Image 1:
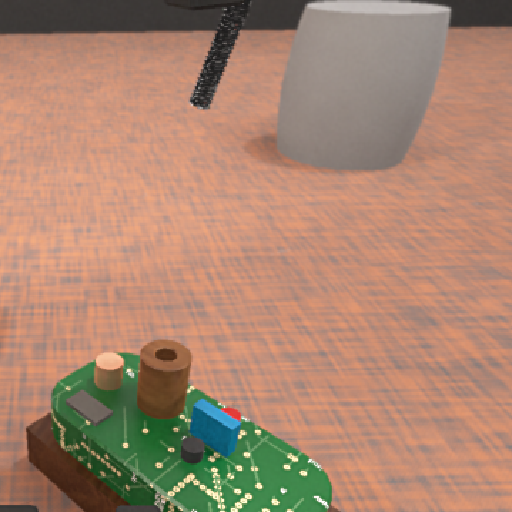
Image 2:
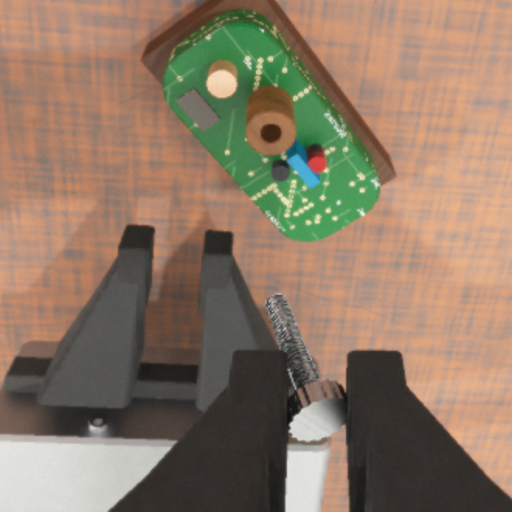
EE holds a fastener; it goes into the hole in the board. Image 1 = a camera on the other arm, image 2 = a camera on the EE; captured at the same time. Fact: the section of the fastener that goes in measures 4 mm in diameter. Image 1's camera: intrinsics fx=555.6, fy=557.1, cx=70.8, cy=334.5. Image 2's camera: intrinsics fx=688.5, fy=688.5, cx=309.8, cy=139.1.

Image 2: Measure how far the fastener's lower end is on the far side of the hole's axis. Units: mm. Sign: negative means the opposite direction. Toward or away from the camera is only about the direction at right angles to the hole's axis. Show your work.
Image 2: tip at (275, 300), hole at (270, 134)
Image 1: tip at (198, 105), hole at (166, 353)
Let g be the gap along the axis, d the offset away from image 2's camera, and s the offset to the right in image 2
s ≈ -0.1 mm
In image 2 it looks 28.3 mm out along the axis: 0.46 g + 0.89 d = 28.3
In image 1 it looks 43.2 mm out along the axis: 0.8 g - 0.57 d + 0.2 s = 43.2
Solving: g = 56.0 mm, d = 2.8 mm
=> 2.8

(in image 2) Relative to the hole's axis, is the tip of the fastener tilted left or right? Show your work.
Tip at (275, 300)
20 mm back along its center line: (313, 398)
If it were straight, that would be at (278, 394)
The difference has a component of 35.1 px right
At about 6.88 px/mm, that's 35.1 / 6.88 = 5.1 mm
Its tail end leans asin(5.1 / 20) = 15° that way, so its tip points left
=> Left

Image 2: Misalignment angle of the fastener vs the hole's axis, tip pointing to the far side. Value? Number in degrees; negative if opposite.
-6
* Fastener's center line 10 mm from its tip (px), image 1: (223, 44)
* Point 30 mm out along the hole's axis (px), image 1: (179, 236)
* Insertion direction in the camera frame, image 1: [0.01, 0.81, 0.58]
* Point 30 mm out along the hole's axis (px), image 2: (273, 202)
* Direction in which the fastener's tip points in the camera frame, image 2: [-0.32, -0.54, 0.78]
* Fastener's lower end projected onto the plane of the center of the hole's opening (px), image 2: (270, 144)
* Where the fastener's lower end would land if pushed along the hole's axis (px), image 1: (168, 361)

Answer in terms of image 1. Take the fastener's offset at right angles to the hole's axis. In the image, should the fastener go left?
Yes

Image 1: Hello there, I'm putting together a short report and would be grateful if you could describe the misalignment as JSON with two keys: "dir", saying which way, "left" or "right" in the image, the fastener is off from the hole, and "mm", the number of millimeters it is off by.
{"dir": "right", "mm": 0.8}
